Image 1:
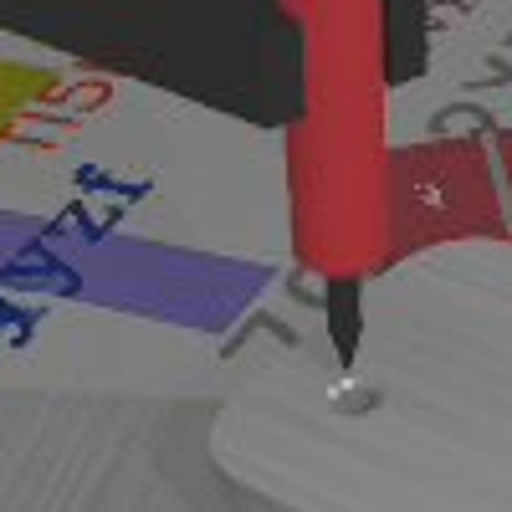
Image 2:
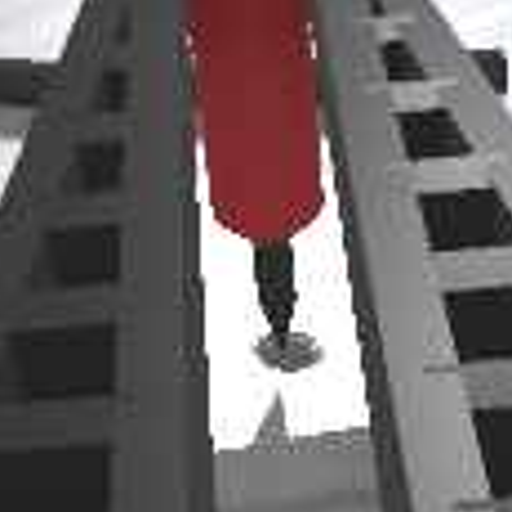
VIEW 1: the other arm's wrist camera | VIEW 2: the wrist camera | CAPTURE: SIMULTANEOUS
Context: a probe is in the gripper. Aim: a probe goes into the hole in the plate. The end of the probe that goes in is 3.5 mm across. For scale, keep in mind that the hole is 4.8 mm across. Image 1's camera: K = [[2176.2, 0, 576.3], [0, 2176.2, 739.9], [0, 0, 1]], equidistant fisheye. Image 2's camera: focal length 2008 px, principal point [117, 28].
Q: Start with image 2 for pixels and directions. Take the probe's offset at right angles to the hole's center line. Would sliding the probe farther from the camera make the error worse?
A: No
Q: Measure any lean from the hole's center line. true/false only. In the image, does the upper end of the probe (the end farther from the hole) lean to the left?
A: true
